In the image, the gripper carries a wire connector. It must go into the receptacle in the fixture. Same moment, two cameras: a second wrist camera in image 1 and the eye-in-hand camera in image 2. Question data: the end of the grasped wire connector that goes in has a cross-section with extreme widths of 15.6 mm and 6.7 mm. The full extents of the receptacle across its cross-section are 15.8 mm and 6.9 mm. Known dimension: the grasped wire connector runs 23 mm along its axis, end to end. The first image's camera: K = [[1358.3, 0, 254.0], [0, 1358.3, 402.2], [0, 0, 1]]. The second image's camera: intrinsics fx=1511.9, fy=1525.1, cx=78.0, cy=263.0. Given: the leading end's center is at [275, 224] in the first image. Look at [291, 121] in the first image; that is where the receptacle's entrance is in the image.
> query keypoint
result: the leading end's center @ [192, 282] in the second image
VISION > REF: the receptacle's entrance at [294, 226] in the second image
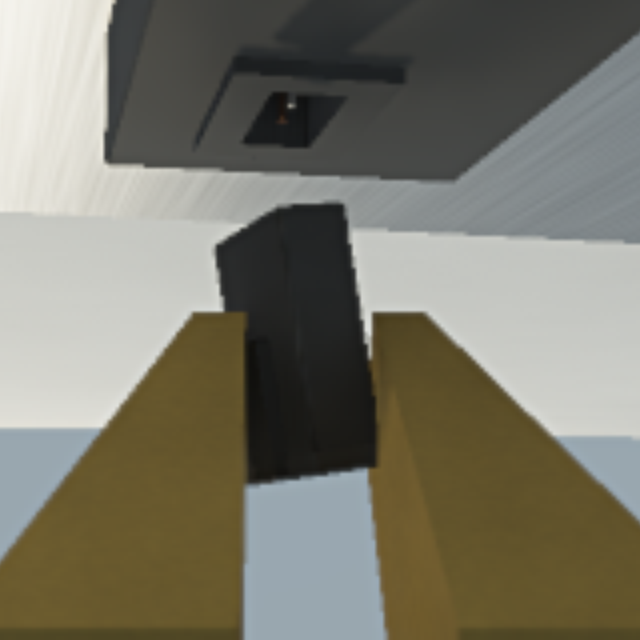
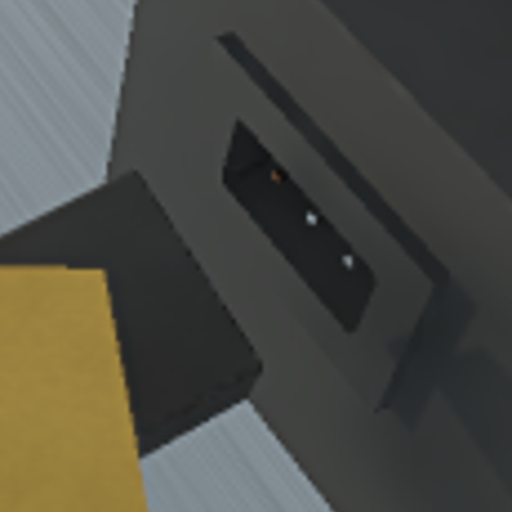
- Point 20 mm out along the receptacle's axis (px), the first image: [292, 336]
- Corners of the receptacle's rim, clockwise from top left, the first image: [271, 91], [349, 96], [309, 148], [239, 144]
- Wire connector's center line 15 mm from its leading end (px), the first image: [301, 388]
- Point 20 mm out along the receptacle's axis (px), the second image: [45, 339]
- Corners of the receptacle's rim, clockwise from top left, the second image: [237, 115], [378, 277], [352, 339], [220, 180]
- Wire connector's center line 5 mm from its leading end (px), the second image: [126, 318]
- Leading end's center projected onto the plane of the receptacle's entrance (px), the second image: [315, 226]
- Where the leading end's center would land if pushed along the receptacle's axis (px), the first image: [275, 115]
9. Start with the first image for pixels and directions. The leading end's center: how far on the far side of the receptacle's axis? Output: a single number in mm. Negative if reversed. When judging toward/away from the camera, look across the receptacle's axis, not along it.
-2
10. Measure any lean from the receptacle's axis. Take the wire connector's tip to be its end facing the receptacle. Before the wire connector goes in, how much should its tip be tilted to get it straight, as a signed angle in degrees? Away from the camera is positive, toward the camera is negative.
+3°
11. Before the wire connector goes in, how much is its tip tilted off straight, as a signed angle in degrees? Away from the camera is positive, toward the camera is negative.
-3°
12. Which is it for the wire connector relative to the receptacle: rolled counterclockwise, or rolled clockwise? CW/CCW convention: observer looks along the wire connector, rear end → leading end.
Clockwise
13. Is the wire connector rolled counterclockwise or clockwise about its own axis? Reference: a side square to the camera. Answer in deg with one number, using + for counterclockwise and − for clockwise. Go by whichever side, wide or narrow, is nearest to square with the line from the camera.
-25
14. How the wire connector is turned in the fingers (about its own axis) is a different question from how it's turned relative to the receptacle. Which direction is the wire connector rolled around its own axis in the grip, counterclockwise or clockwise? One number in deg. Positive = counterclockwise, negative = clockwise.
-23
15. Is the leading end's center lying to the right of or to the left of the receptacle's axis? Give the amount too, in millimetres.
1 mm left
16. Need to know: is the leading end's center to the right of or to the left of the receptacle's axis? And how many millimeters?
1 mm left
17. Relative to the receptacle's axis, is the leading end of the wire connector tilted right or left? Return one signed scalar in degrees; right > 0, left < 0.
-9
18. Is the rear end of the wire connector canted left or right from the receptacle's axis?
Right
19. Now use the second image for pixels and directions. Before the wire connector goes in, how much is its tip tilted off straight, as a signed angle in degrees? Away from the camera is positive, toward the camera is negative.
-8°
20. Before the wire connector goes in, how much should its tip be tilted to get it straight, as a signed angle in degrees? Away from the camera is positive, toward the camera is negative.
+8°
